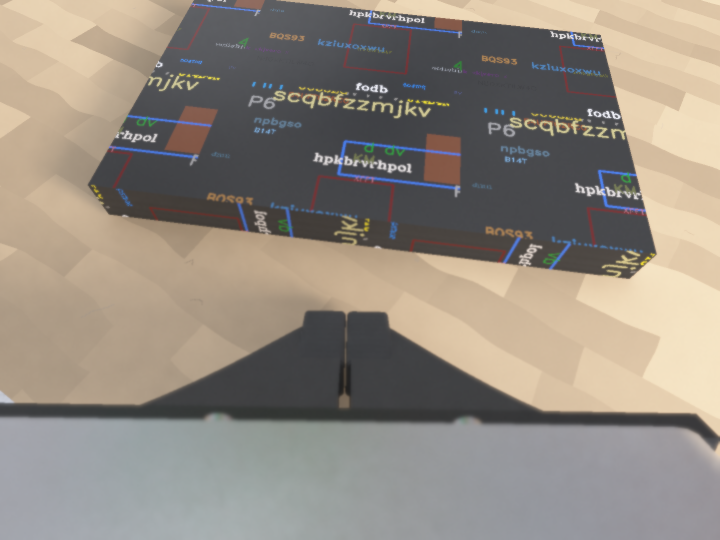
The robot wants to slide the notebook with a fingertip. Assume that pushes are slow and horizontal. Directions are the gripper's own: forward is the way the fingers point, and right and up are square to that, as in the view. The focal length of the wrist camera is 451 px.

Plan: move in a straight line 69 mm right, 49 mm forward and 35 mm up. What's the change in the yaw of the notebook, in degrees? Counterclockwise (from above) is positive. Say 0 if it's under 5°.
25

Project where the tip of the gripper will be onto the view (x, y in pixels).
(566, 154)

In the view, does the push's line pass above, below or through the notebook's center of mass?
Below it

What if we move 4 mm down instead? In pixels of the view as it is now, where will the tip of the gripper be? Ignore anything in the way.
(345, 342)
